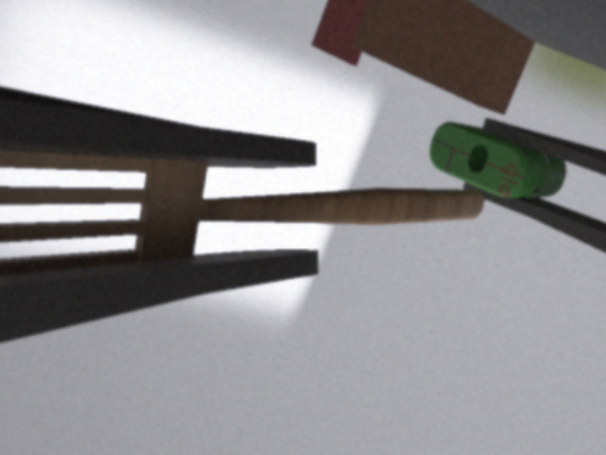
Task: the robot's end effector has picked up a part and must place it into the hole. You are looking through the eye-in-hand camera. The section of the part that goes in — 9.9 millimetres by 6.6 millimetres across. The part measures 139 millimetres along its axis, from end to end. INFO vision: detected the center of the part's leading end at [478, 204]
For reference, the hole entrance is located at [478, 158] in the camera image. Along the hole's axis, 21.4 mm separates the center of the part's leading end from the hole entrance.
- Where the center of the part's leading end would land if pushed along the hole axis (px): [508, 203]
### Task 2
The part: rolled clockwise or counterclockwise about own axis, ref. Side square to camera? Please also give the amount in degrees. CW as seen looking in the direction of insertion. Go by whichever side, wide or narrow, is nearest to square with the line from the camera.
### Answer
14° clockwise
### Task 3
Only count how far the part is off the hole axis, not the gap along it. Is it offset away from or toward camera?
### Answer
Toward
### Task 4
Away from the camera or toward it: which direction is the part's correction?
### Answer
Away from the camera.
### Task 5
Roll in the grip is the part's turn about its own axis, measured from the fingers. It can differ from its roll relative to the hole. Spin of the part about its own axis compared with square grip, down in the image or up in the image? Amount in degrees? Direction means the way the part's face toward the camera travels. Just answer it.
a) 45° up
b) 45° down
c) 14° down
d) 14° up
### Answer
c
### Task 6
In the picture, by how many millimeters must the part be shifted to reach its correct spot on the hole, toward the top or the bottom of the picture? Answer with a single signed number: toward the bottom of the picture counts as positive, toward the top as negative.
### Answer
-16.0 mm
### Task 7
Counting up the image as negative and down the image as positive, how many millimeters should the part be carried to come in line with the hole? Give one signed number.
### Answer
-16.0 mm
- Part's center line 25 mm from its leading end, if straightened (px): [435, 205]
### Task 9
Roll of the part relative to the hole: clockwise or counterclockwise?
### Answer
Counterclockwise
